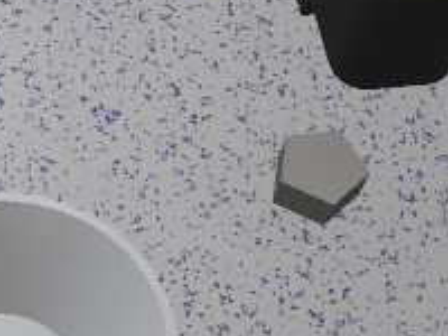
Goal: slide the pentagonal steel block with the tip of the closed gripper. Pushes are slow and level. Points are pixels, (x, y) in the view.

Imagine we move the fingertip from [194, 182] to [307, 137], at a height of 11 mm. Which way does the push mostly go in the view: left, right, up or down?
right

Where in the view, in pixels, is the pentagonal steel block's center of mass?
[317, 175]

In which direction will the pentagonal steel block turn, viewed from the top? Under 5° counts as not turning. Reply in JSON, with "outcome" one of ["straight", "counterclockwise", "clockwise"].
{"outcome": "clockwise"}
